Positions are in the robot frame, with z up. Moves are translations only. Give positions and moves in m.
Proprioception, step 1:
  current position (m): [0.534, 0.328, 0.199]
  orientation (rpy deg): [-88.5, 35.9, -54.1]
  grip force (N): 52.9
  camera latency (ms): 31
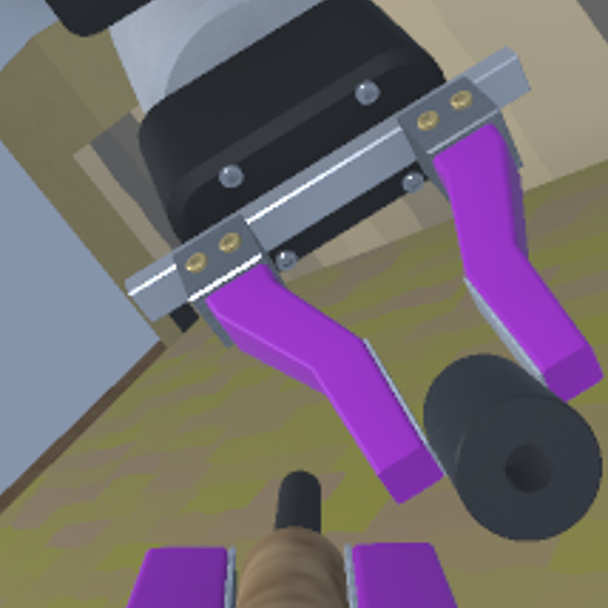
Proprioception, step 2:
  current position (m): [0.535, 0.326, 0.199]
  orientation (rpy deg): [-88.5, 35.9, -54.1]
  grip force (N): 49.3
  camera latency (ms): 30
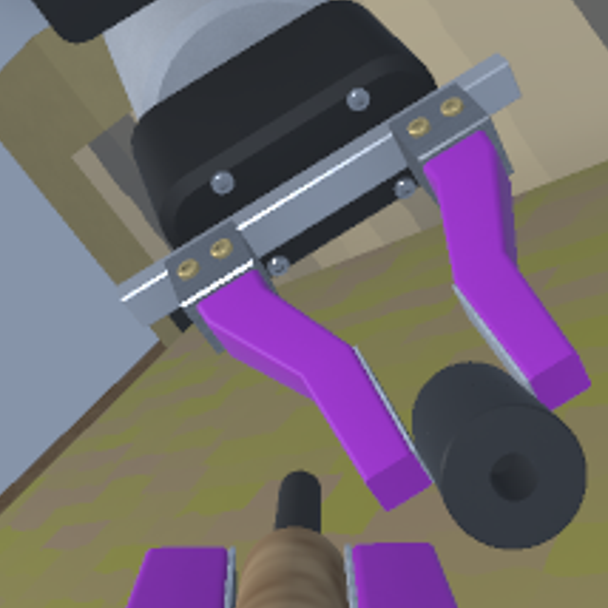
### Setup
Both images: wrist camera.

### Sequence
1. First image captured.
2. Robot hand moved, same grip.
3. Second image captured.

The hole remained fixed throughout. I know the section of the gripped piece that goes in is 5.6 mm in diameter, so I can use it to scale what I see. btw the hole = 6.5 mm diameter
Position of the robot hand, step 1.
[0.534, 0.328, 0.199]
